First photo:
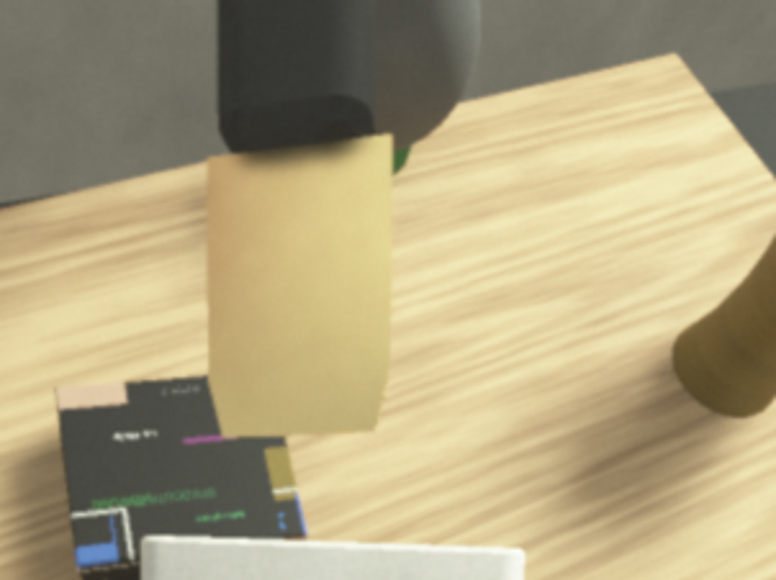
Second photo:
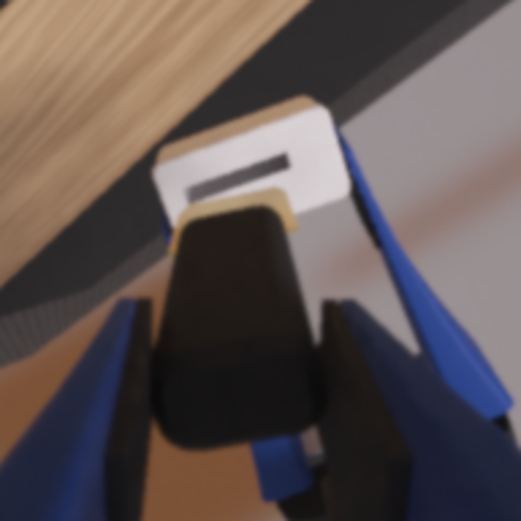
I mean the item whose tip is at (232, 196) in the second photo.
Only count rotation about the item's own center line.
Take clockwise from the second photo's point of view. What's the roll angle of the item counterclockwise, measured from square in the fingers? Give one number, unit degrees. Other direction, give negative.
14
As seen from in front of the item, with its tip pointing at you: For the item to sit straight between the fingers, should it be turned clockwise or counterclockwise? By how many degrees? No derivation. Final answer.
Counterclockwise, 14°
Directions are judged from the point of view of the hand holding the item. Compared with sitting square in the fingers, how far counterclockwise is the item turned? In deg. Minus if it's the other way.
14
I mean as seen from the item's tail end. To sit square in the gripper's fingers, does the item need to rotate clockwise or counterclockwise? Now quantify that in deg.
Clockwise, 14°
